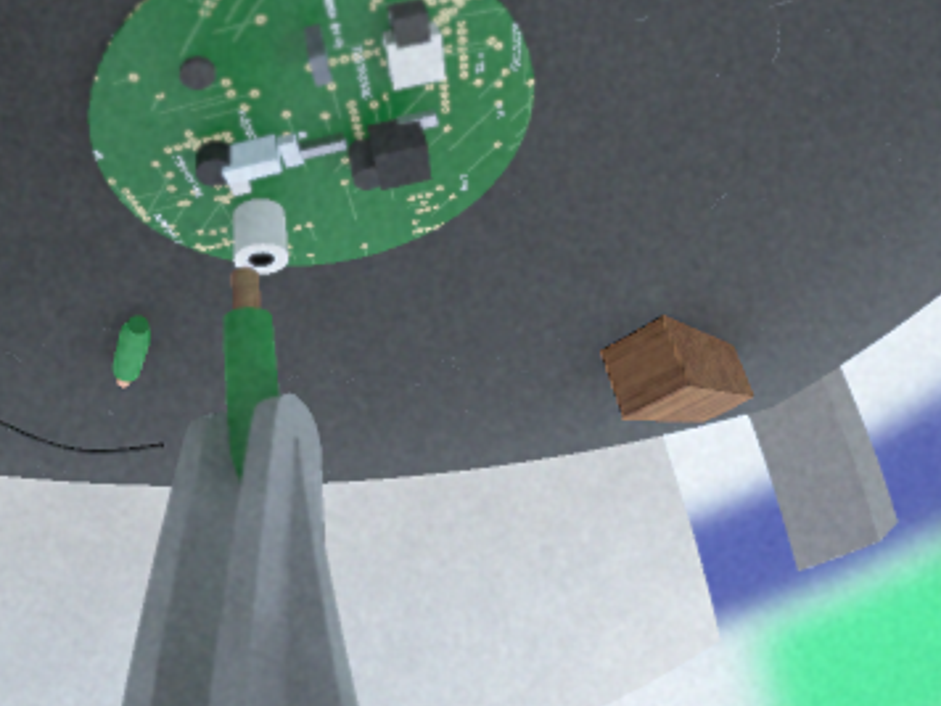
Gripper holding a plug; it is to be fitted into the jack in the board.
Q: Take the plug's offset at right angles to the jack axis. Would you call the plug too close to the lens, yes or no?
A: Yes
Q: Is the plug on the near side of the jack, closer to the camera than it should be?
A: Yes
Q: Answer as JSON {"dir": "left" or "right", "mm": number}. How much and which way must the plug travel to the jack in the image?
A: {"dir": "right", "mm": 3.6}
